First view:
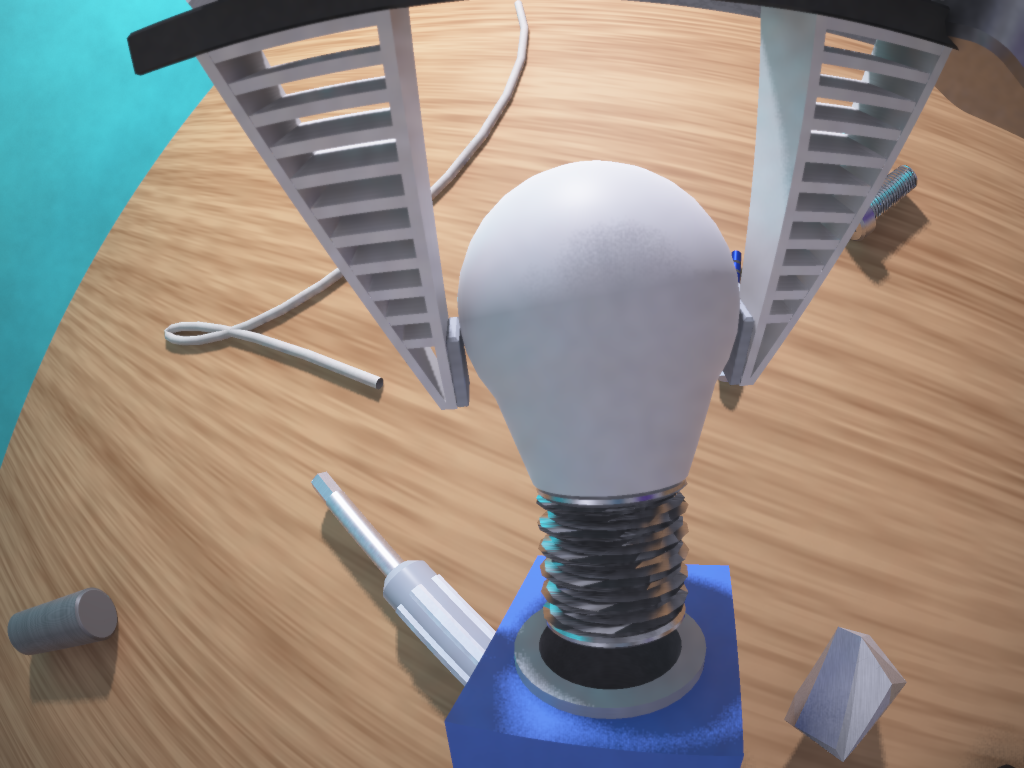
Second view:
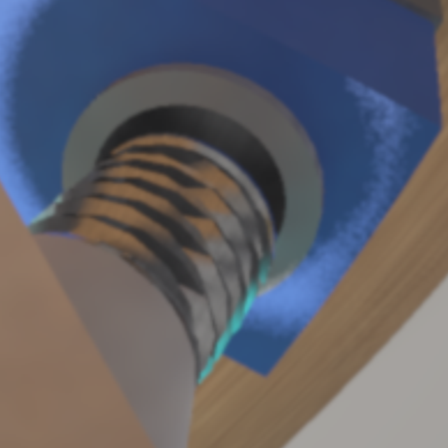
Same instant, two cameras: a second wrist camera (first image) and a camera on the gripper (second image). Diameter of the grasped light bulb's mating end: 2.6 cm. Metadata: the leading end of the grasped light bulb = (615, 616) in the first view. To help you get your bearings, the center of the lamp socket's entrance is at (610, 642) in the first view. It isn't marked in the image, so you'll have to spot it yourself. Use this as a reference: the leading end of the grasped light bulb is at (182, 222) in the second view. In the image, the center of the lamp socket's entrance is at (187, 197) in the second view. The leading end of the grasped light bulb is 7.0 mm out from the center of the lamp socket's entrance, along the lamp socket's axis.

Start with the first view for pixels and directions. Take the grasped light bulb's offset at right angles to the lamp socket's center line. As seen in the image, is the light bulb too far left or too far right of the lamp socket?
Too far right
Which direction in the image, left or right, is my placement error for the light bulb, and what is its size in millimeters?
Right, 0.7 mm
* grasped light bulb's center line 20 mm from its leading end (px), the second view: (107, 311)
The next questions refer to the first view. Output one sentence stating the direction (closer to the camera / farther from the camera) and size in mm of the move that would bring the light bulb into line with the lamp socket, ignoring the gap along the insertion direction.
Move it 1.1 mm farther from the camera.
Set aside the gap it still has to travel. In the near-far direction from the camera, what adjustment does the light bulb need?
Move it farther from the camera.
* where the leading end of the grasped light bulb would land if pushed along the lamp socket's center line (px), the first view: (614, 645)
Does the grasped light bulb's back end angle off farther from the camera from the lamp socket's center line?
yes
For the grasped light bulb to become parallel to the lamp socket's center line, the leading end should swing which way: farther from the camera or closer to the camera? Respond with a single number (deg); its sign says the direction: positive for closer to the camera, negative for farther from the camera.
-8
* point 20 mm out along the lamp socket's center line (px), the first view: (613, 550)
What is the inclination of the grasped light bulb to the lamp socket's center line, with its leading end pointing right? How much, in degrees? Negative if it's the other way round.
3
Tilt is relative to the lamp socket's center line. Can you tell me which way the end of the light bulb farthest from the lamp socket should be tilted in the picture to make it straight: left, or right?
Right
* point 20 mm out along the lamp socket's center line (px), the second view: (142, 281)
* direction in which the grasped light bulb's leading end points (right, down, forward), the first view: [0.08, 1.00, 0.04]
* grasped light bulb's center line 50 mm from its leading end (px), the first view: (601, 331)
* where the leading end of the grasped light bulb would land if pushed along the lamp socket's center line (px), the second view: (196, 195)
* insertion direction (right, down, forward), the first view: [0.05, 0.98, 0.19]
